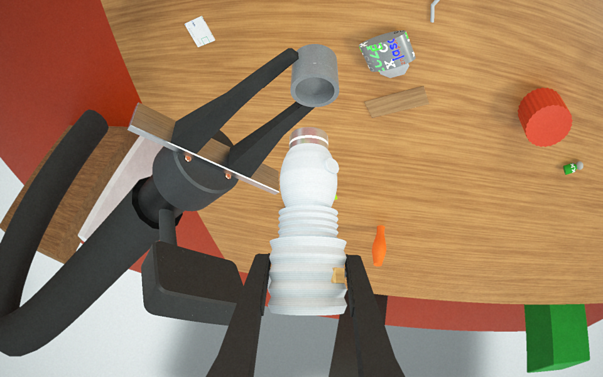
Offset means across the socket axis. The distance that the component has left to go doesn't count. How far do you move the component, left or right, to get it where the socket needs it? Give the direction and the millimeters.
3 mm right
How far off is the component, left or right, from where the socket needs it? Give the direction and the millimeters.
3 mm left
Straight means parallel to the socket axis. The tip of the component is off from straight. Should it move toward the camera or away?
away
